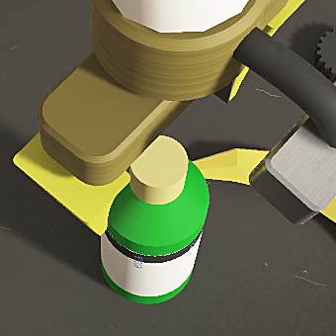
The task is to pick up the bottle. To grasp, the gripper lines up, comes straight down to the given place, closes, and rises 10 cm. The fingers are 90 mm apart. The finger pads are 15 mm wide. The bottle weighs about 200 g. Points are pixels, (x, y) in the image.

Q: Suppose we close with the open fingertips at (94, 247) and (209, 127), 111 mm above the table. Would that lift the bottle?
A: Yes.
